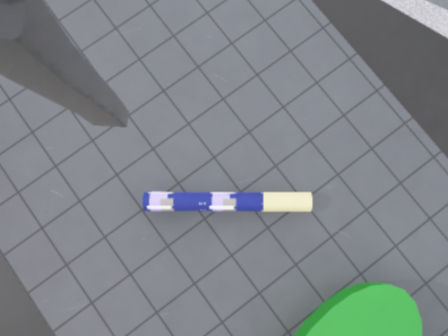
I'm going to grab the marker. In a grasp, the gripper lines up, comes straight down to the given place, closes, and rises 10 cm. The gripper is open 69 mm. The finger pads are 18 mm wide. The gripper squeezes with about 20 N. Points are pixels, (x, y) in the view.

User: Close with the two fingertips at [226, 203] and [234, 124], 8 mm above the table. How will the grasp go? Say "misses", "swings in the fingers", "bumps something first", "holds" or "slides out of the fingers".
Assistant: bumps something first
